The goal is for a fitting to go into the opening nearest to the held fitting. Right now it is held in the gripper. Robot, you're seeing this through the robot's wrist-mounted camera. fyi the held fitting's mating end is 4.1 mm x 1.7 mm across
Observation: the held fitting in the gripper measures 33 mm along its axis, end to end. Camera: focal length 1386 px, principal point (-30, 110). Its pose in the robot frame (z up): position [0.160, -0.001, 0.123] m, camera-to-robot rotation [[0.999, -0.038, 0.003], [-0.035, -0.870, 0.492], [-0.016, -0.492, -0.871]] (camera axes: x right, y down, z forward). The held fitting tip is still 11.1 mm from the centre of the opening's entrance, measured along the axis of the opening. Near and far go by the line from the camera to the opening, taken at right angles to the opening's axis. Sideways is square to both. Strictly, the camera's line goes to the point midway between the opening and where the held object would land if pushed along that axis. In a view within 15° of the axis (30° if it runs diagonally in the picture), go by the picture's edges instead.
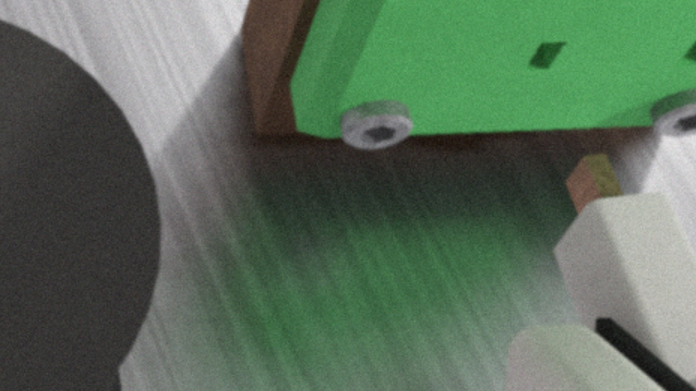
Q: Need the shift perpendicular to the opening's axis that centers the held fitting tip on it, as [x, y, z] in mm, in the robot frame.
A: [0.0, 0.0, -1.5]

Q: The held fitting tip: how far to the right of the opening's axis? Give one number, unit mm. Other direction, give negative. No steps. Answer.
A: 0.7

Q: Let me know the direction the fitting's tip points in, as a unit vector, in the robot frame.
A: [-0.09, 0.99, -0.06]

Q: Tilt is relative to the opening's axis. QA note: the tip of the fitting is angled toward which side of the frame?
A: Left

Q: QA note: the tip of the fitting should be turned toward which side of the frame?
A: Right

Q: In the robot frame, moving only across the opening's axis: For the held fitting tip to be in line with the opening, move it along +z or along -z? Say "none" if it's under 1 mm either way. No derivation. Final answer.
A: -z

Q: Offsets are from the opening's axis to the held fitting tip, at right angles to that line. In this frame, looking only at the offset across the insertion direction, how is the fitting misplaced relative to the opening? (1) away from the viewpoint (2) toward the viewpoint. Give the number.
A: 2

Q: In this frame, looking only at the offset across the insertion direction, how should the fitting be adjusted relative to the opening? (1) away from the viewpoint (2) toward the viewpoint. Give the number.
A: 1

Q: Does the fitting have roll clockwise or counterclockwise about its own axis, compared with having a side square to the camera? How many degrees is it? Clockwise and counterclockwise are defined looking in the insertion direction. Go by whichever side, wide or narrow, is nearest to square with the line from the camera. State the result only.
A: clockwise, 29°
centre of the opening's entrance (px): (544, 57)
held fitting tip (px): (585, 167)
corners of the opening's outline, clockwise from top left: (541, 43), (566, 42), (547, 70), (523, 71)
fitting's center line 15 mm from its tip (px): (659, 345)
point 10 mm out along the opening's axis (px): (574, 164)
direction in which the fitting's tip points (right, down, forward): [-0.12, -0.83, 0.54]
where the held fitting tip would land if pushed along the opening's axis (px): (550, 47)
